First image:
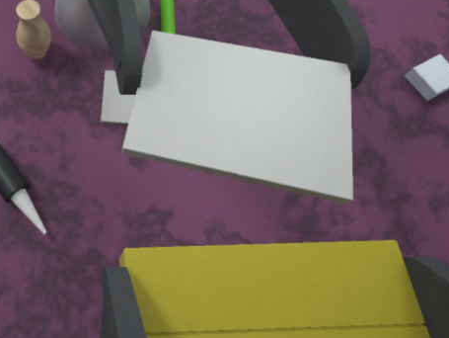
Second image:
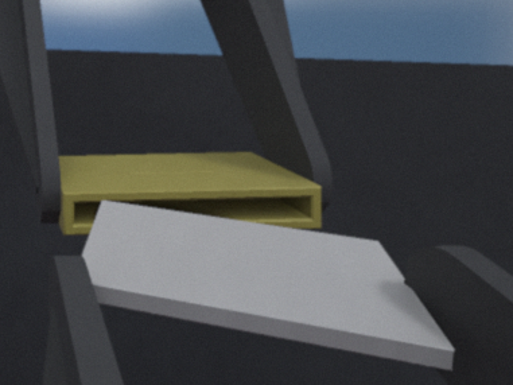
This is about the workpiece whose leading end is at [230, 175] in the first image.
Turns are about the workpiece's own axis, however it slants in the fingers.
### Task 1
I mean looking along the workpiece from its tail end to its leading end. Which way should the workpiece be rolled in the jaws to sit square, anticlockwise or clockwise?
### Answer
Anticlockwise
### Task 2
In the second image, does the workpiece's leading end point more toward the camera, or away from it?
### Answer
Away
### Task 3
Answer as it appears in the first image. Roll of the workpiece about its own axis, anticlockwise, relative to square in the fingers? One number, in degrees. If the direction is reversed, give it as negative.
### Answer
4
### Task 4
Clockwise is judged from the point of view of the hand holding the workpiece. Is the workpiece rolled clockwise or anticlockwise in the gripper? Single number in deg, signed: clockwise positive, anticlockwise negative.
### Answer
4
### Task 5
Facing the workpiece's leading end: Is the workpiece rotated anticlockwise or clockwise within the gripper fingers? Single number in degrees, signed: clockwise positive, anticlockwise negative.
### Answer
-4
